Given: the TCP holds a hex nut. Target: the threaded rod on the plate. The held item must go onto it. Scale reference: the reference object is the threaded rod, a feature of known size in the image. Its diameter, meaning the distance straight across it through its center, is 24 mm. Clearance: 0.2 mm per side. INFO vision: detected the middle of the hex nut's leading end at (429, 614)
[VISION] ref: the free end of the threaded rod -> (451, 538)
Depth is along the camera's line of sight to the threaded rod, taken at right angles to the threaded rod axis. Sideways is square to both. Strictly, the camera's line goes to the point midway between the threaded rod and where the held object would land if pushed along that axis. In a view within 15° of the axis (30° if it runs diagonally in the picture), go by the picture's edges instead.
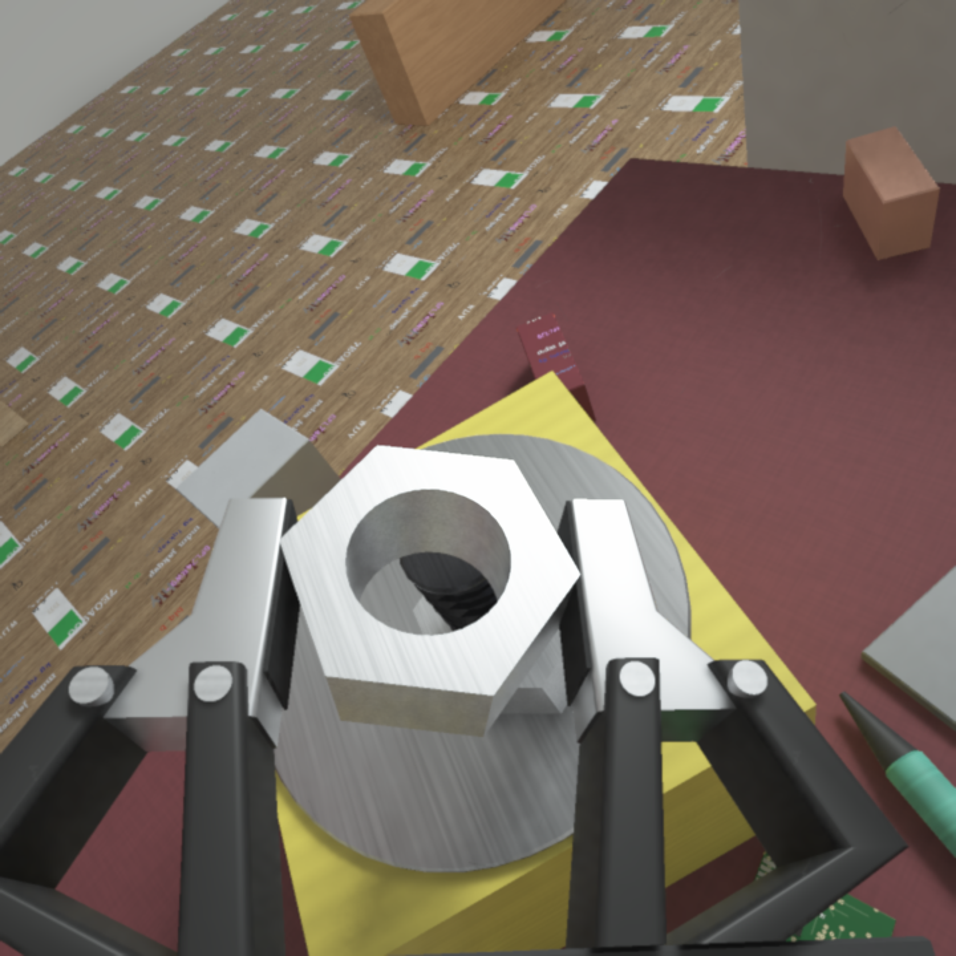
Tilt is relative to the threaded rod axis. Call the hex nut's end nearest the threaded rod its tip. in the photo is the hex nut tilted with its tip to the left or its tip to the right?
left

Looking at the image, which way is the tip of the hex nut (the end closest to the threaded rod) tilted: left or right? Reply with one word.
left

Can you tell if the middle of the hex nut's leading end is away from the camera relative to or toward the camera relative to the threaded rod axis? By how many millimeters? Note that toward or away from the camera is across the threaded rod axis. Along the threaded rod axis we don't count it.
16.7 mm toward

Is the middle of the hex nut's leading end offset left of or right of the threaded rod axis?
Left
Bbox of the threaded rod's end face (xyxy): [400, 491, 504, 588]
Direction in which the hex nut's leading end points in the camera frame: [-0.06, 0.57, 0.82]
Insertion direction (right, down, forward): [0.30, 0.54, 0.78]
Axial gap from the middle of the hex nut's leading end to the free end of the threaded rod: 10.1 mm
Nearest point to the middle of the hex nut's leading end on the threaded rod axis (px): (433, 512)
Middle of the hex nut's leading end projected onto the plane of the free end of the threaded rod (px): (448, 636)
